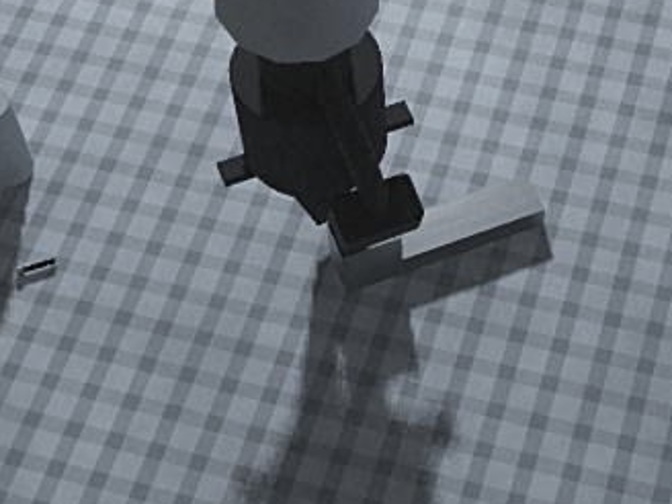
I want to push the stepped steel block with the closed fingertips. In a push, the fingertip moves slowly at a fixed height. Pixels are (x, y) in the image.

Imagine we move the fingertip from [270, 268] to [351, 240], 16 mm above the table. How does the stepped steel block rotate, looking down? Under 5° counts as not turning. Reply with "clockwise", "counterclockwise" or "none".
none
